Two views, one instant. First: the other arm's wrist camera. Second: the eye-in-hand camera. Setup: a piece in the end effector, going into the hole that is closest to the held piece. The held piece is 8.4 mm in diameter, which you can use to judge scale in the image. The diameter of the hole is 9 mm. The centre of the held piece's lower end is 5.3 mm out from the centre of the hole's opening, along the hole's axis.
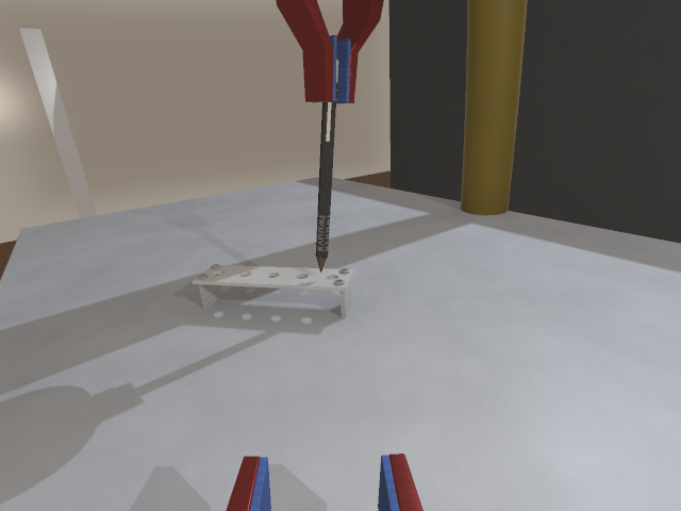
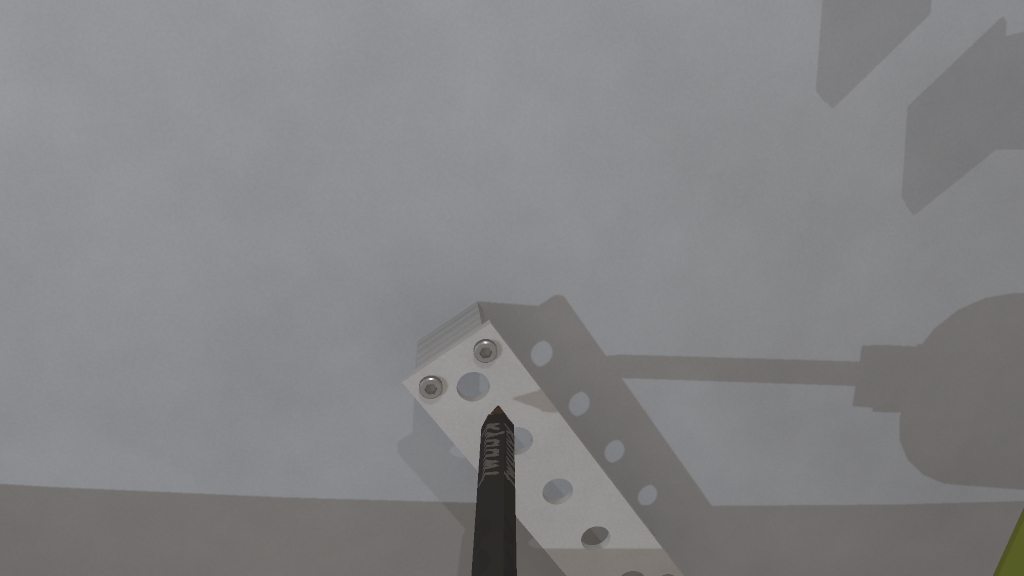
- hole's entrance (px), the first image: [331, 277]
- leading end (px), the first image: [320, 272]
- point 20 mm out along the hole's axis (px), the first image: [329, 250]
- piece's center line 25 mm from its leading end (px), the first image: [322, 236]
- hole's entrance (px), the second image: [473, 386]
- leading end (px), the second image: [498, 406]
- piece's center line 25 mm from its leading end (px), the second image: [496, 454]
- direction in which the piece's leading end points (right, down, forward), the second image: [-0.01, -0.30, 0.95]
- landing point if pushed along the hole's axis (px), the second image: [496, 397]
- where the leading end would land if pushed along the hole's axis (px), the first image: [321, 279]
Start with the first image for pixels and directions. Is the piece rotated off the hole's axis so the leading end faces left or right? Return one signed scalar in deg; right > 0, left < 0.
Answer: -7.0
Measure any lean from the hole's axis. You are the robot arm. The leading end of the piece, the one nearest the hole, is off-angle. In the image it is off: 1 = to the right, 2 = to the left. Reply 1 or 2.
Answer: 2
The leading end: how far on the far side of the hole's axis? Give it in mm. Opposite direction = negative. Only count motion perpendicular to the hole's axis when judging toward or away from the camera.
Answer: -1
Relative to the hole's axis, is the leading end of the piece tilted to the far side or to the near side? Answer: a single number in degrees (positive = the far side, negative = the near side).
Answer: -1.4
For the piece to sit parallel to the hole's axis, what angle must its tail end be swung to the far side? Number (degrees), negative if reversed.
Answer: -1.4
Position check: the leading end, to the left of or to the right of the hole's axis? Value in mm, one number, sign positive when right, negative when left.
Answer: -7
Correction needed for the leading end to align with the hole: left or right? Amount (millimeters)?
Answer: 7 mm right
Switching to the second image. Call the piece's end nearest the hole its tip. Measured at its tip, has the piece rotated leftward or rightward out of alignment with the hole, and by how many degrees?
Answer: Rightward, 5.7°
